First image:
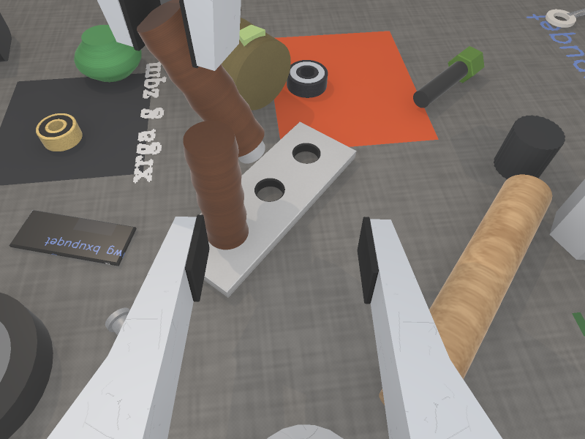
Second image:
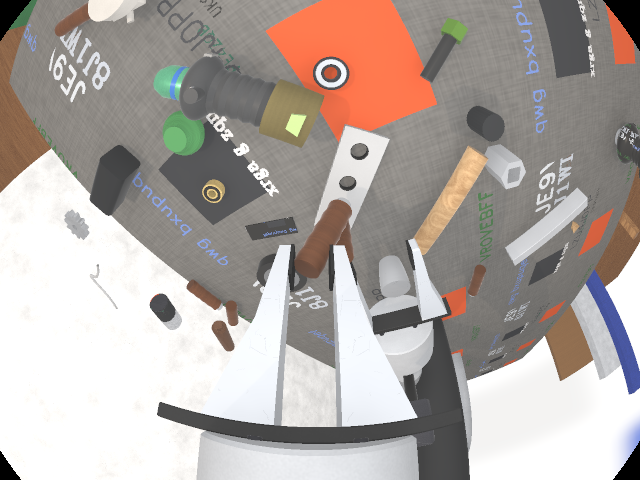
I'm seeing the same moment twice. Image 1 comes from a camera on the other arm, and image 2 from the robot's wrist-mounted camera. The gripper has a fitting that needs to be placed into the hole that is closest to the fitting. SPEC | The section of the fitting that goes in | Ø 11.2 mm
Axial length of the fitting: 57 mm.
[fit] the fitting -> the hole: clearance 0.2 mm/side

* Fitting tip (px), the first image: [252, 153]
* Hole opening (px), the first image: [269, 189]
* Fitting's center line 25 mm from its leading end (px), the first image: [217, 101]
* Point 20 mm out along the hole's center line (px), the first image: [268, 156]
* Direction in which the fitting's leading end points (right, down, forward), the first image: [0.40, 0.58, 0.71]
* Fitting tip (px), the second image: [343, 203]
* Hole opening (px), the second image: [347, 183]
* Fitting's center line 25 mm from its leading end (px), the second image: [329, 228]
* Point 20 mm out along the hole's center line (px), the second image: [350, 198]
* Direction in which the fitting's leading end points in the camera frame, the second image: [0.41, -0.71, 0.57]
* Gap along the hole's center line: 22.7 mm
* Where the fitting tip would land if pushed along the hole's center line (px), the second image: [340, 186]
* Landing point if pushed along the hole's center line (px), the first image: [255, 191]
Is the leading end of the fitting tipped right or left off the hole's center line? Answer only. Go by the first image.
Right
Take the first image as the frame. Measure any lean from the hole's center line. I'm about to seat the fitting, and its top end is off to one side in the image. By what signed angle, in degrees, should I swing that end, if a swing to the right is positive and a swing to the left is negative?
24°
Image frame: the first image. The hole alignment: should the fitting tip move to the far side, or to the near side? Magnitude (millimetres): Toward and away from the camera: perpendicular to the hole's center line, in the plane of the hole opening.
0.2 mm to the far side
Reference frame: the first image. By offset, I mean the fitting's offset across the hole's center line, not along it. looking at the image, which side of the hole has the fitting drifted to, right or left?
left
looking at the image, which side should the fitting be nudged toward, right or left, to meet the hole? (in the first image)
right
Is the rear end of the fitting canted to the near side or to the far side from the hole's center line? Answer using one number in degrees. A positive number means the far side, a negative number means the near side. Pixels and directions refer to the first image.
7
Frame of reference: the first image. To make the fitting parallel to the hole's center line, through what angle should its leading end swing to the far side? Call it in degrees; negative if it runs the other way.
7
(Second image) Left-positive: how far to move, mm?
-5.5 mm
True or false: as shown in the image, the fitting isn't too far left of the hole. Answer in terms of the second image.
False
